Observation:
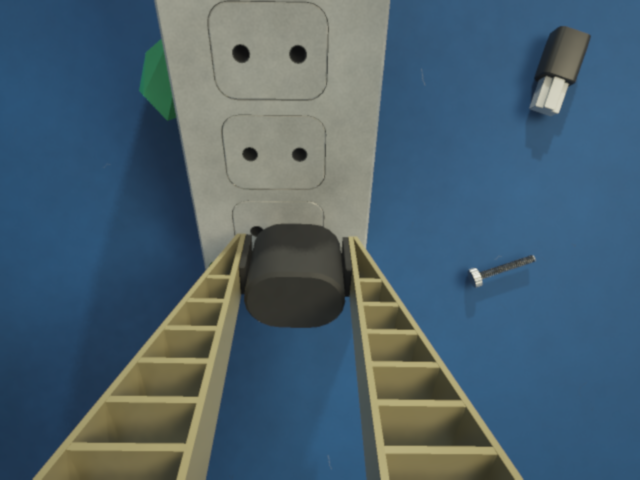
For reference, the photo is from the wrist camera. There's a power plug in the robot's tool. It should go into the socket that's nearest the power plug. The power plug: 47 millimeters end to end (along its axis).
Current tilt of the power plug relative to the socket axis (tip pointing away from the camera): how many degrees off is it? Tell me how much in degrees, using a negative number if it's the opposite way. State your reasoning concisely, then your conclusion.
Tip at (298, 228)
30 mm back along its center line: (296, 272)
If it were straight, that would be at (296, 275)
The difference has a component of 3.1 px nearer to the camera
At about 2.0 px/mm, that's 3.1 / 2.0 = 1.6 mm
Its rear end leans asin(1.6 / 30) = 3° that way, so its tip points further from the camera
Answer: +3
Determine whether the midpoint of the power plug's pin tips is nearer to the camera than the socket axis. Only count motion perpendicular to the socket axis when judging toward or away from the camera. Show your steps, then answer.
Tip at (298, 228), socket at (278, 231)
Gap along the axis ≈ 1.3 mm
Pushed straight in, it lands at (298, 226)
Its miss has a component of 6.3 px nearer to the camera
Scale that way ≈ 1.87 px/mm
Offset = 6.3 / 1.87 = 3.4 mm
Answer: Yes
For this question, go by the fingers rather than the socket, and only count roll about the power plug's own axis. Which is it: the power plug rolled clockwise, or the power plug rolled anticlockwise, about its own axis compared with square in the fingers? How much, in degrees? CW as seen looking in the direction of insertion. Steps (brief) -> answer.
Across its tip, its midline runs from (271, 227) to (325, 229)
Square in the fingers, that would run from (271, 227) to (325, 229)
So it's rolled about 0°
Answer: 0°
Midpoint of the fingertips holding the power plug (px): (297, 248)
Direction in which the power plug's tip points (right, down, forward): [-0.01, -0.56, 0.83]
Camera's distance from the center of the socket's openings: 19.2 cm
